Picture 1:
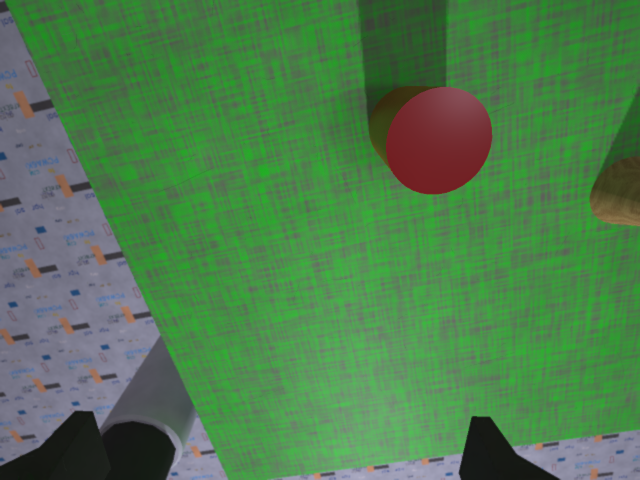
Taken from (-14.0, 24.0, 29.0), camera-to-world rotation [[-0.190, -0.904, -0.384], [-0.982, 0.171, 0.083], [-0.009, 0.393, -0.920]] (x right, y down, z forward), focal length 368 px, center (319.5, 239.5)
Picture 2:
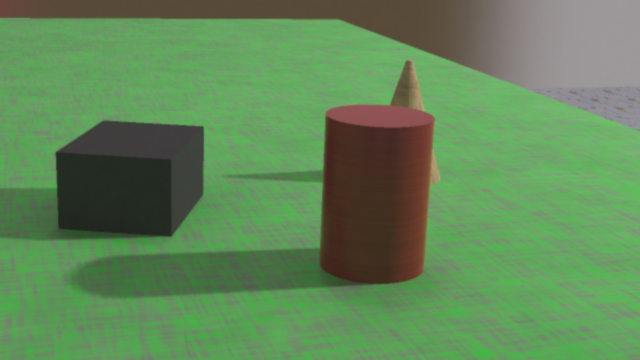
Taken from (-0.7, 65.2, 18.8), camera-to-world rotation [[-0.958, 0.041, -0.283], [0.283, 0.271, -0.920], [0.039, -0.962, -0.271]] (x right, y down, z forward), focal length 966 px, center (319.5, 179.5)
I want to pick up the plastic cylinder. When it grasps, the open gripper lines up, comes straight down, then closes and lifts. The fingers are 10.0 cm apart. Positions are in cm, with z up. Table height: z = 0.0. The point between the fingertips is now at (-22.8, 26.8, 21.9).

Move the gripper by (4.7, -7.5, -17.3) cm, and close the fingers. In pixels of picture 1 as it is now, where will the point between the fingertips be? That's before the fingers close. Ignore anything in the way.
(407, 135)

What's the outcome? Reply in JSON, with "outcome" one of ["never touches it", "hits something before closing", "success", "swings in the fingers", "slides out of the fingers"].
{"outcome": "success"}
